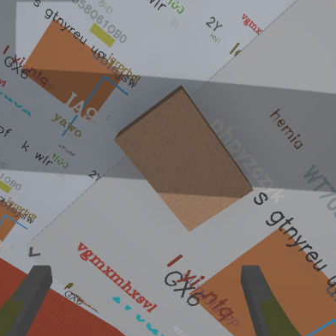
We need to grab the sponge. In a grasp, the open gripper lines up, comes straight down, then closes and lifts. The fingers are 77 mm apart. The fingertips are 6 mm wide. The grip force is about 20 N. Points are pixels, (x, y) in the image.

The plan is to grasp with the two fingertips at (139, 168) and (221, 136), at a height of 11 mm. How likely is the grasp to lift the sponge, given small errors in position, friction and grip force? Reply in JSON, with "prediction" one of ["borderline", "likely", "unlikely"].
{"prediction": "likely"}
